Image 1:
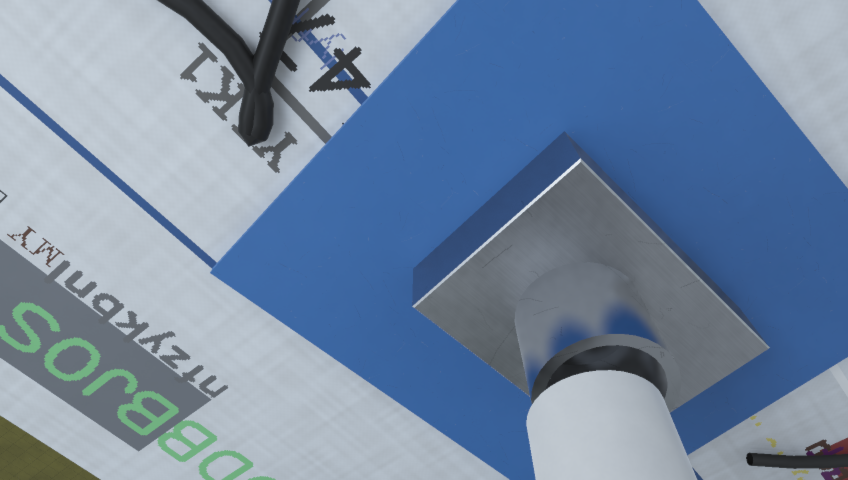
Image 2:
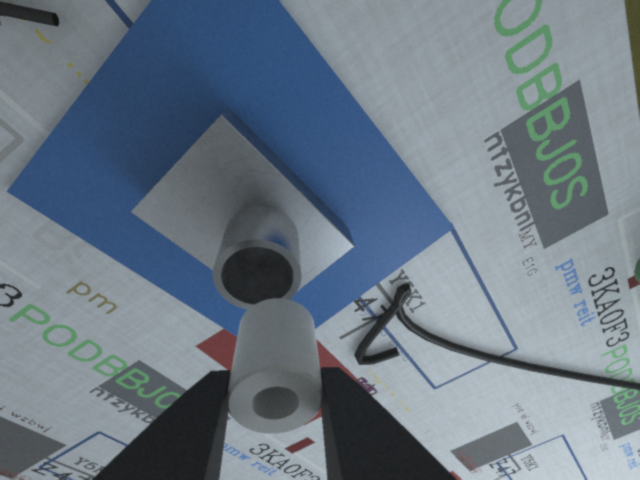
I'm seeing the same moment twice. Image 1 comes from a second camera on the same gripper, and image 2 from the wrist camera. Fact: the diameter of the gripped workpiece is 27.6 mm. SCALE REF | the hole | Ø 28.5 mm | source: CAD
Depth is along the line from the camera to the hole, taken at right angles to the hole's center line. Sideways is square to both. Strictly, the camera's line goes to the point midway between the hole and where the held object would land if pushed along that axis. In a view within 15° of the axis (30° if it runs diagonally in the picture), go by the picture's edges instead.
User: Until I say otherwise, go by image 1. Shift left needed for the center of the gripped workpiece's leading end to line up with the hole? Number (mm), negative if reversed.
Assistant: -3.9
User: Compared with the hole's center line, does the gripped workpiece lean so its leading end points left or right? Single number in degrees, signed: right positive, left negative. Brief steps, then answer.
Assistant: Leading end at [595, 418]
10 mm back along its center line: [607, 461]
If it were straight, that would be at [608, 458]
The difference has a component of 1.7 px left
At about 5.43 px/mm, that's 1.7 / 5.43 = 0.3 mm
Its tail end leans asin(0.3 / 10) = 2° that way, so its leading end points right
Answer: 2
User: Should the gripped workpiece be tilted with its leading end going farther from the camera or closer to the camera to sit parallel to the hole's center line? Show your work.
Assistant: Leading end at [595, 418]
10 mm back along its center line: [607, 461]
If it were straight, that would be at [608, 458]
The difference has a component of 3.0 px farther from the camera
At about 3.7 px/mm, that's 3.0 / 3.7 = 0.8 mm
Its tail end leans asin(0.8 / 10) = 5° that way, so its leading end points closer to the camera
Answer: Farther
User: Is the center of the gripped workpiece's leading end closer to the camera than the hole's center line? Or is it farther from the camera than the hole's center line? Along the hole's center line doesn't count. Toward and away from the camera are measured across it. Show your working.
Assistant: Image 1: leading end at [595, 418], hole at [605, 393]
Image 2: leading end at [277, 329], hole at [257, 277]
Let g be the gap along the axis, d the offset away from image 1's camera, and s the offset to the right in image 1
s ≈ -3.9 mm
In image 1 it looks 4.2 mm out along the axis: 0.71 g + 0.7 d + 0.01 s = 4.2
In image 2 it looks 18.4 mm out along the axis: 0.6 g - 0.72 d + 0.36 s = 18.4
Solving: g = 18.2 mm, d = -12.4 mm
Answer: Closer
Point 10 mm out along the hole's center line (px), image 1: [617, 425]
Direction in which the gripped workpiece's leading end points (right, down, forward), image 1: [0.00, -0.56, 0.83]
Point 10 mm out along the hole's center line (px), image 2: [256, 293]
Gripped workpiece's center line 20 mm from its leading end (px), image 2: [276, 371]
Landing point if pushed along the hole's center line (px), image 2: [278, 297]
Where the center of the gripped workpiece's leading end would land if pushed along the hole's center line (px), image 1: [575, 359]
